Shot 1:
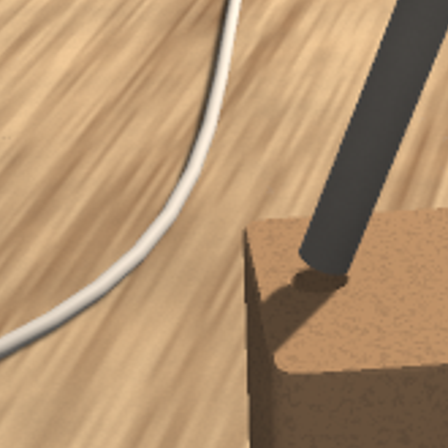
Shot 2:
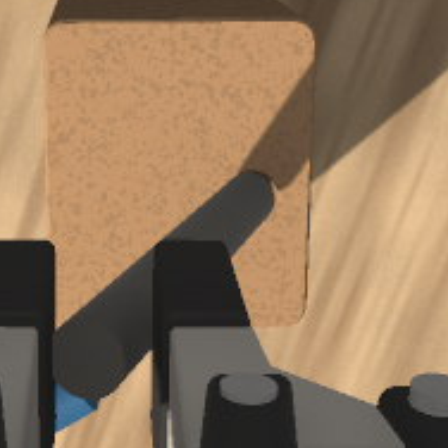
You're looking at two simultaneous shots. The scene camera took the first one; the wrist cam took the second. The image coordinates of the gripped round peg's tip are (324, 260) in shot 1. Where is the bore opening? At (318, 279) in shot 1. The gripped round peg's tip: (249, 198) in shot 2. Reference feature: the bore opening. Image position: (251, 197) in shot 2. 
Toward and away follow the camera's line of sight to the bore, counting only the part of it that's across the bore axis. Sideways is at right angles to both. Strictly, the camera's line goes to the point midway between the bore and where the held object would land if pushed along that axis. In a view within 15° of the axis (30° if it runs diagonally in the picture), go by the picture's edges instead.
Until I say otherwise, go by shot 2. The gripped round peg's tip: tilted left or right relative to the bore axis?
right

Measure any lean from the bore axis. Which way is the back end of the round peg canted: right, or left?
It's canted left.

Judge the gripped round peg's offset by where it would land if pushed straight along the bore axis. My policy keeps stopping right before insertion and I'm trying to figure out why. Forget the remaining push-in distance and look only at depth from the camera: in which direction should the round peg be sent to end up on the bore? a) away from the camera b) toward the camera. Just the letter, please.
a

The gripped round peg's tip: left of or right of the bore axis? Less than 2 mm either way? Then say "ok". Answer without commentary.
ok

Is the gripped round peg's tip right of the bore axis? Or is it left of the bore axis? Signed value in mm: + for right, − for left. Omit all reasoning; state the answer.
-0.4

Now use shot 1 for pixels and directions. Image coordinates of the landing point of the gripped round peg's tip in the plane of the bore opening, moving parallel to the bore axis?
(324, 281)

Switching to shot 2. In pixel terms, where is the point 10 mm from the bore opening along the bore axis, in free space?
(258, 213)

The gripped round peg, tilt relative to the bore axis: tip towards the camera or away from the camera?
away

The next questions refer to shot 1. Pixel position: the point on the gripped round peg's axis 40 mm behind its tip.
(409, 47)

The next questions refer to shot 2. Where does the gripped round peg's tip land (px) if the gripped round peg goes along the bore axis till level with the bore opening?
(246, 191)

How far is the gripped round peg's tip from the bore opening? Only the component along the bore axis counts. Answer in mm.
4.0 mm

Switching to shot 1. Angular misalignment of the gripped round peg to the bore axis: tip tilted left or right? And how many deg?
left, 20°

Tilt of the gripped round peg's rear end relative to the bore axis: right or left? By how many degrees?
right, 20°

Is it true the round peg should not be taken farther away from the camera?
No
